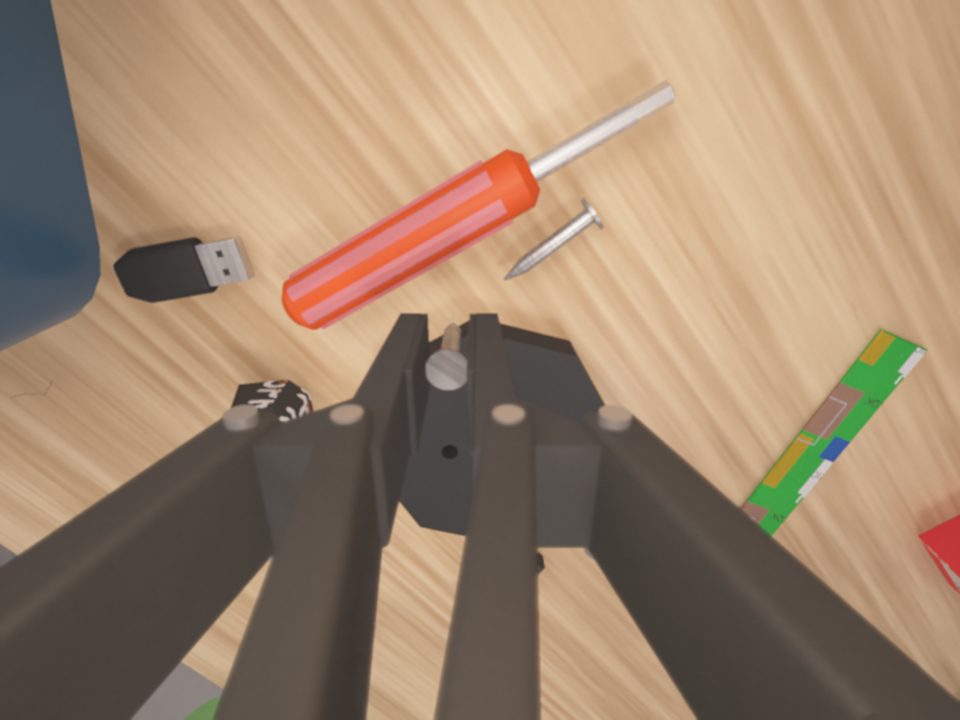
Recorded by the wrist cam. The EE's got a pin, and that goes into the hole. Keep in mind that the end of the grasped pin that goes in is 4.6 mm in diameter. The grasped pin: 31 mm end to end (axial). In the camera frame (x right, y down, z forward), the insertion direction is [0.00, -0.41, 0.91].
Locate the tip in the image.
(453,323)
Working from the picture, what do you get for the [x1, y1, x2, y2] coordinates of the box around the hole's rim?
[441, 444, 458, 459]
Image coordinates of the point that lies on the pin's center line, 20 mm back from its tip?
(450,351)
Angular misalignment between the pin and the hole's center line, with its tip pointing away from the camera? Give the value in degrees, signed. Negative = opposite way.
0
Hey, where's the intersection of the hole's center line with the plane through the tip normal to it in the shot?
(449,455)
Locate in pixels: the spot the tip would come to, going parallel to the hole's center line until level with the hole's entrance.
(454,321)
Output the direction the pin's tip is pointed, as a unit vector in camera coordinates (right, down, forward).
[0.00, -0.41, 0.91]
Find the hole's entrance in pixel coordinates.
(449,452)
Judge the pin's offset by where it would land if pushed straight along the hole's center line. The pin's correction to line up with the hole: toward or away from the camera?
Away
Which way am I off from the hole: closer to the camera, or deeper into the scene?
Closer to the camera.
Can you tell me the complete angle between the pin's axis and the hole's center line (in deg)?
0
